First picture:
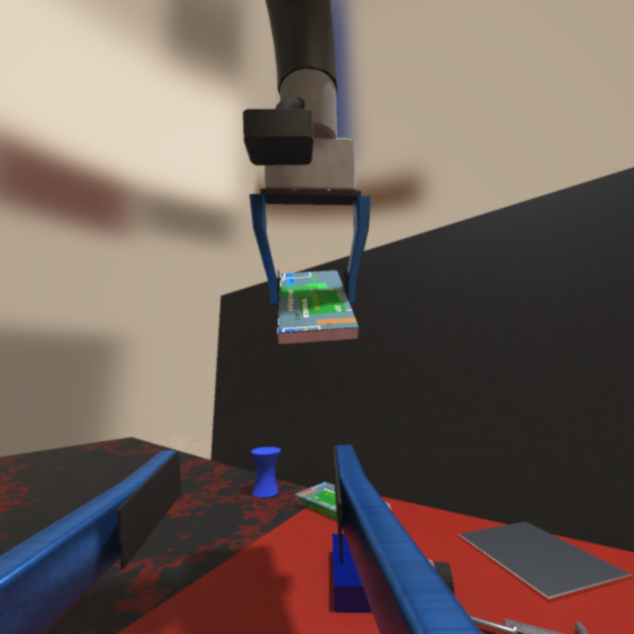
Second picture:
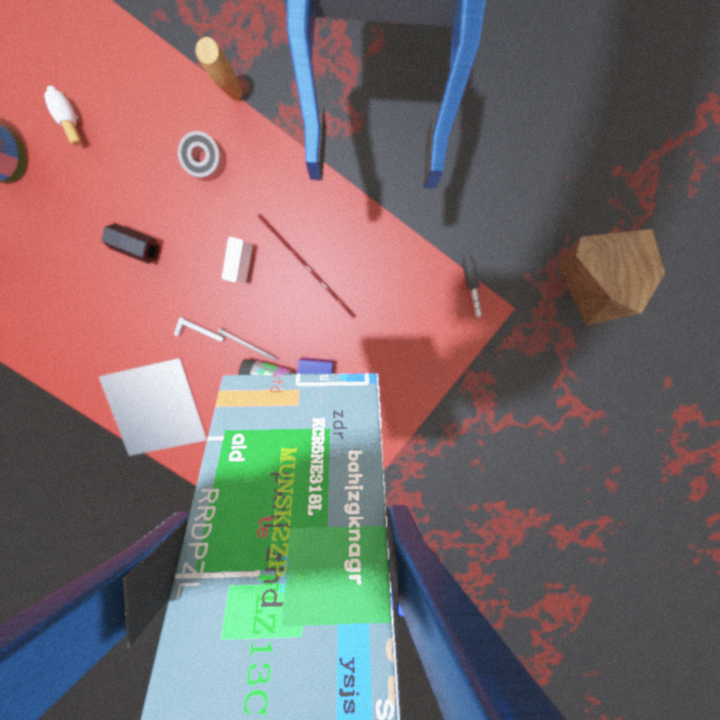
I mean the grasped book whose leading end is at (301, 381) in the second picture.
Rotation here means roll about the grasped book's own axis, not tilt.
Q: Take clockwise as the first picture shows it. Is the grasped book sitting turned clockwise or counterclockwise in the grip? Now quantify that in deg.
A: 2.9° counterclockwise
